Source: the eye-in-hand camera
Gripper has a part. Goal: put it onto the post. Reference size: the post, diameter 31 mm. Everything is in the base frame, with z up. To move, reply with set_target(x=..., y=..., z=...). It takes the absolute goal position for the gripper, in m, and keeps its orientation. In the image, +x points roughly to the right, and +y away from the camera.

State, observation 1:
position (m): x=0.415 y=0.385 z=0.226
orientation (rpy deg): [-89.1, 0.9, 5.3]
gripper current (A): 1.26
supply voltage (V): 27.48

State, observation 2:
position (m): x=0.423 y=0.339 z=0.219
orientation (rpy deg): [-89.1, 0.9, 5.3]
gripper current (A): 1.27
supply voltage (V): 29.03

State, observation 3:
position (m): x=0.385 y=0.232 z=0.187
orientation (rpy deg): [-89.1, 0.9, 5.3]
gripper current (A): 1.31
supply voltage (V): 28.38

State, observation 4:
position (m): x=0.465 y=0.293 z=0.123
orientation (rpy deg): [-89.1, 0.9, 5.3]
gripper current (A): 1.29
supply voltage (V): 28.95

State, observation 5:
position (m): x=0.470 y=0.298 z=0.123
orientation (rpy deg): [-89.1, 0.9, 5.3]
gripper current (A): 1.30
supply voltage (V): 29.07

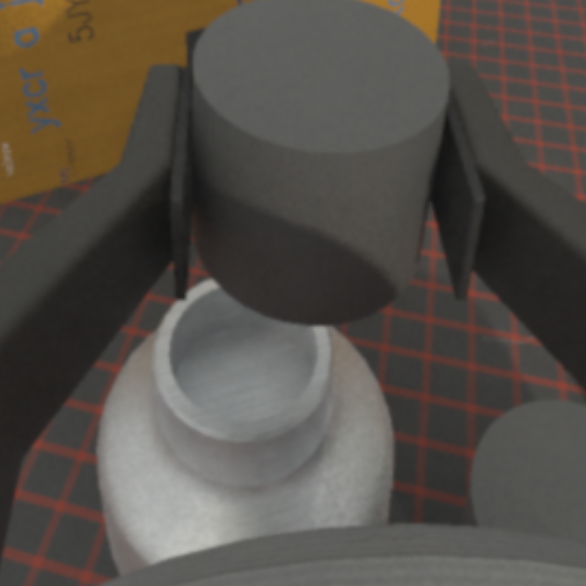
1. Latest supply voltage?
29.07 V

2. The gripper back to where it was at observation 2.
set_target(x=0.423, y=0.339, z=0.219)

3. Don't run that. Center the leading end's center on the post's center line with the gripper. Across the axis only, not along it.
set_target(x=0.460, y=0.299, z=0.123)
